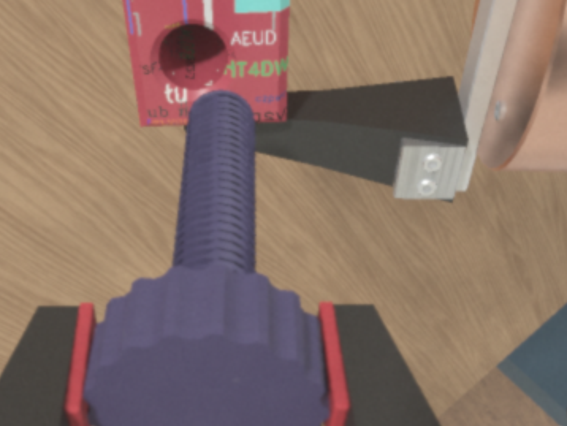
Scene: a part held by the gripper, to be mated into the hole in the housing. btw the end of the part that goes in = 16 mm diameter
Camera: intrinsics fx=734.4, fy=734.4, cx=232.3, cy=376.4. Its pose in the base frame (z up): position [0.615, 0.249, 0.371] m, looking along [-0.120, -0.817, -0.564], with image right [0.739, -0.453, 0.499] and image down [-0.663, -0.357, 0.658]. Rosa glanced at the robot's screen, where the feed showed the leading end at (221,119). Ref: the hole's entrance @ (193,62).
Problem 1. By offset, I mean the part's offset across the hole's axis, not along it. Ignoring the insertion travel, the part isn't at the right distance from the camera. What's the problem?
It's too far from the camera.
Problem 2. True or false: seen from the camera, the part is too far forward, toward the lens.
False
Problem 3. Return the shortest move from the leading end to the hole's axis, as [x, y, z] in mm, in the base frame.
[-3.5, 5.3, -3.0]
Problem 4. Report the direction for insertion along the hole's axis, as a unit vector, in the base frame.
[0.43, -0.21, -0.88]
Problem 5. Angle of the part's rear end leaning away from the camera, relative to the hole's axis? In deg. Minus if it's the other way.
-2
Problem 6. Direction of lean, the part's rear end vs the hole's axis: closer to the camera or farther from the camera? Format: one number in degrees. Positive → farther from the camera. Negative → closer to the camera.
-2
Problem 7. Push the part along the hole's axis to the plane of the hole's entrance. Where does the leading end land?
(219,72)
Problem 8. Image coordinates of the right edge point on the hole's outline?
(228,62)
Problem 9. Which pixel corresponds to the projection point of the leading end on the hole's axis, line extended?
(192,109)
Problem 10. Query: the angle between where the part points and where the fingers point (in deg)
3
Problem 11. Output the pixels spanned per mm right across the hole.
4.1
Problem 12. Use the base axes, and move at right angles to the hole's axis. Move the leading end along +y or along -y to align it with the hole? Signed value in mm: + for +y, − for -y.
5.3
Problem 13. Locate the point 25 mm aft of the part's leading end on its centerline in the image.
(218,185)
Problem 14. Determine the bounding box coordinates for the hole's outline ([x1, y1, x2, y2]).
[158, 27, 228, 94]
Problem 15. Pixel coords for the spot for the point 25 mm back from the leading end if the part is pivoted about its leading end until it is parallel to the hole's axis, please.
(223,188)
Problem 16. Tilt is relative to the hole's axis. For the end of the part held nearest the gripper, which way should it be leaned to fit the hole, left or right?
right
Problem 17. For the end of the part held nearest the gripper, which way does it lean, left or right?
left
